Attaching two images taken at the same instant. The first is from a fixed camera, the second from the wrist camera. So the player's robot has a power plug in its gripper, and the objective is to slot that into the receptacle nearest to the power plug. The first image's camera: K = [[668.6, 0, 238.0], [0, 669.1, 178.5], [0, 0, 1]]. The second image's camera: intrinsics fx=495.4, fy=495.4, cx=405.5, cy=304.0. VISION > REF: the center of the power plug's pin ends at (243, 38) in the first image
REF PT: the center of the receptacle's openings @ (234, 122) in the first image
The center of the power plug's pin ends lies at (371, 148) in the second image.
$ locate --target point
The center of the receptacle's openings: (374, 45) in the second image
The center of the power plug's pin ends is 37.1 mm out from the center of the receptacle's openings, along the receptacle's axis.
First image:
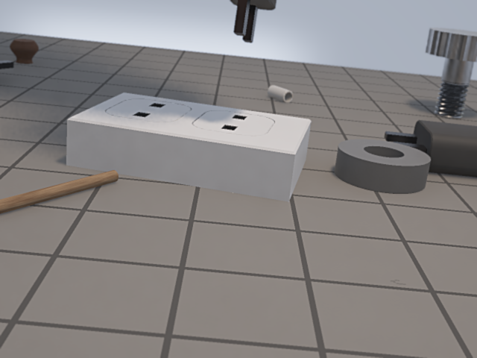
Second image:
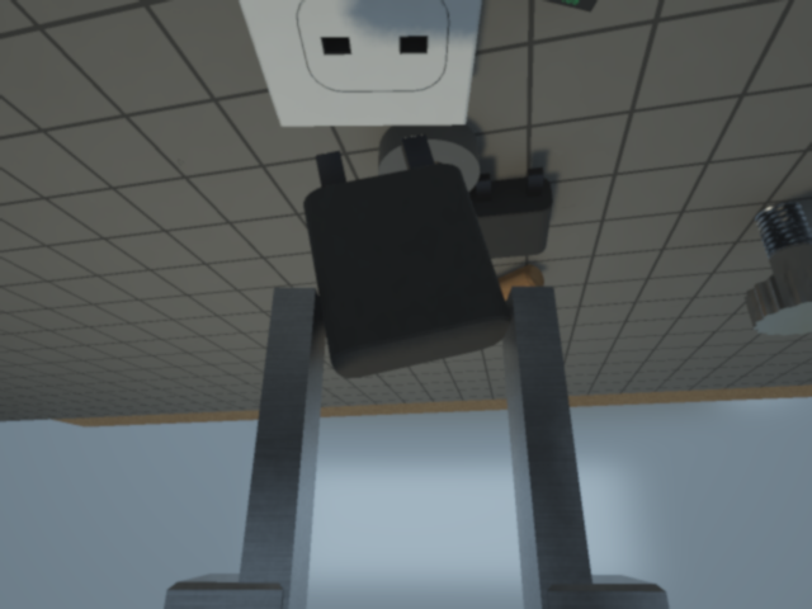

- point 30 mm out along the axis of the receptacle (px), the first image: (241, 55)
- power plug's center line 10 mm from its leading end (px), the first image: (246, 15)
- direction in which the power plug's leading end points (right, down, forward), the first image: [-0.15, 0.98, 0.09]
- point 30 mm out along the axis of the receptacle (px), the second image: (371, 126)
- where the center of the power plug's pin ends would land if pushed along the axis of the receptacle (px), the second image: (374, 45)
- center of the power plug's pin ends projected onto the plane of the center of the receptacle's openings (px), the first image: (234, 122)
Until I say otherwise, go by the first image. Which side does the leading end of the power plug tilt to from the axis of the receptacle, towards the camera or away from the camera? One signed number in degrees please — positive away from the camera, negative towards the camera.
-13
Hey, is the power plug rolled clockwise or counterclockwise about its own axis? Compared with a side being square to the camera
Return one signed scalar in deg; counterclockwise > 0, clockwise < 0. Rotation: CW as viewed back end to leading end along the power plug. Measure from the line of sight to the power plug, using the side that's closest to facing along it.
-10
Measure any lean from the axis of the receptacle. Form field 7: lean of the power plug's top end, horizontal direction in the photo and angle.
Right, 3°
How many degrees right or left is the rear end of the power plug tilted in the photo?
3° right.
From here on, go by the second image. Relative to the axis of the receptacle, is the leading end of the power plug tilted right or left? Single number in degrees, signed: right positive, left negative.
-13
